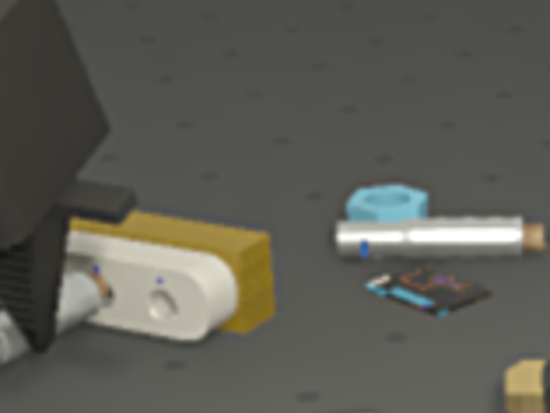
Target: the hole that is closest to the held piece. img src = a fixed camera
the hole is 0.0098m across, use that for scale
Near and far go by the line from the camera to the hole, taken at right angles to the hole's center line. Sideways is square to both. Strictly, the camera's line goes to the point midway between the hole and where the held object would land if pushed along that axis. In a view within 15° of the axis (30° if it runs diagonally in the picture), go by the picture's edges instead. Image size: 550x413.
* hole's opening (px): x=99, y=293
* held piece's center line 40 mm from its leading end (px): x=11, y=332
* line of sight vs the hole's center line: 43 degrees
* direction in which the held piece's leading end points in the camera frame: [0.46, -0.40, 0.79]
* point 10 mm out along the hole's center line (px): x=80, y=304
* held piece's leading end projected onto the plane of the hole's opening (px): x=99, y=285
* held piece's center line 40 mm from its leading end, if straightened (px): x=17, y=332
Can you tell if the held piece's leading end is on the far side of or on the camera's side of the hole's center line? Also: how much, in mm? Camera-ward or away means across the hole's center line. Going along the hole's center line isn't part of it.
camera's side, 1.8 mm
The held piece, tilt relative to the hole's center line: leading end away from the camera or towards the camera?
towards
